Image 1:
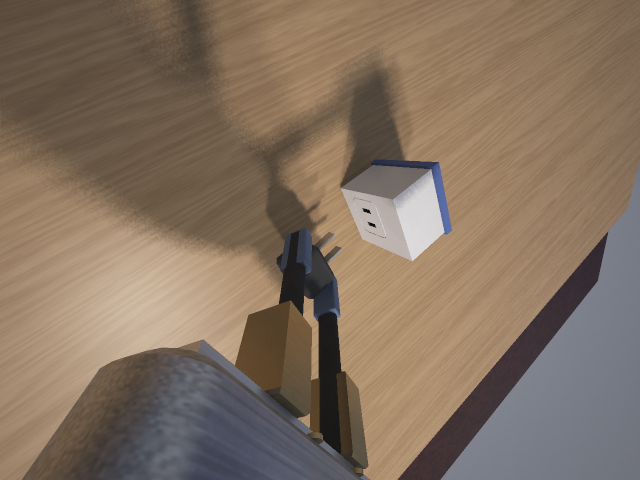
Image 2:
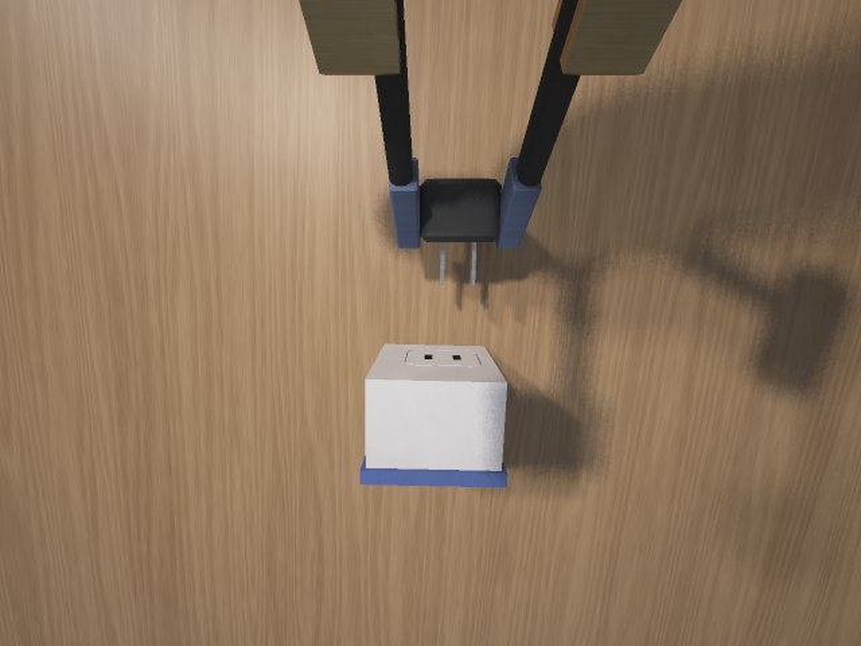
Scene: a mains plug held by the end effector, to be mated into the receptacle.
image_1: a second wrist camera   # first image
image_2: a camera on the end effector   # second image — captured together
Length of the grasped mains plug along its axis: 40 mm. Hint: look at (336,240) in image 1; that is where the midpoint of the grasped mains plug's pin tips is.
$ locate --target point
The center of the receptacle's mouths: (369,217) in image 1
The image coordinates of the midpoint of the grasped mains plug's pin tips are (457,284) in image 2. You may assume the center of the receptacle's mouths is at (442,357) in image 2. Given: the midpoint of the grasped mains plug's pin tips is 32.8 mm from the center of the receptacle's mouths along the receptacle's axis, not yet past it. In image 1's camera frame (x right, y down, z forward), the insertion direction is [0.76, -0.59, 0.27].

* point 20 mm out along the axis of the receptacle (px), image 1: (349,233)
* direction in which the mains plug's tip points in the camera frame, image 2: [0.00, 0.96, 0.27]
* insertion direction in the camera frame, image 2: [-0.02, 0.98, 0.17]
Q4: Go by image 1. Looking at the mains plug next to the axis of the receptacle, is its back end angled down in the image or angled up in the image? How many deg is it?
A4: down, 4.4°
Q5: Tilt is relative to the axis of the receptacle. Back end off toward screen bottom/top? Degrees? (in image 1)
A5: Toward screen bottom, 4.4°
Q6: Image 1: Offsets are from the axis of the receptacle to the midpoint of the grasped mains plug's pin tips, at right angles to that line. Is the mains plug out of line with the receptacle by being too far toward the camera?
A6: Yes
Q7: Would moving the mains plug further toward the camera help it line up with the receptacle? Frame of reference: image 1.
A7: No
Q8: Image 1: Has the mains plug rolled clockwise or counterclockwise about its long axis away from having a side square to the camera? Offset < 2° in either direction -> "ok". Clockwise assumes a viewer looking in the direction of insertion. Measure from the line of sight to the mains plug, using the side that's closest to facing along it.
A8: clockwise
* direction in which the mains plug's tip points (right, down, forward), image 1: [0.70, -0.63, 0.33]
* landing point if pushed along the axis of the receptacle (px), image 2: (454,359)
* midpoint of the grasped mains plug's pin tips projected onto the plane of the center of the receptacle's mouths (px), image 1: (370,213)
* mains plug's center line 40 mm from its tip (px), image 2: (459,182)
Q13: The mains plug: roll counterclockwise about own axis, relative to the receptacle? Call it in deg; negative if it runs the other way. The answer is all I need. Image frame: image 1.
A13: 0.0
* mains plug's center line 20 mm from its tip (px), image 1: (315,259)
